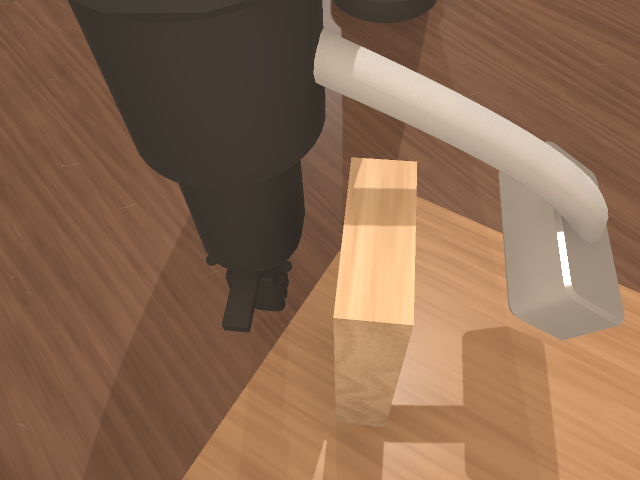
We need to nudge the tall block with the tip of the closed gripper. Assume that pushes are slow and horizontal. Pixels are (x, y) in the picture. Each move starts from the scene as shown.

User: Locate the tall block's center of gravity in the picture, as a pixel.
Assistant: (370, 311)

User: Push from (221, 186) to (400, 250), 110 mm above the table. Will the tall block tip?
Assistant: Yes.

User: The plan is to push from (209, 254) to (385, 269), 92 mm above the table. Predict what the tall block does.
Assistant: It starts to tip over.
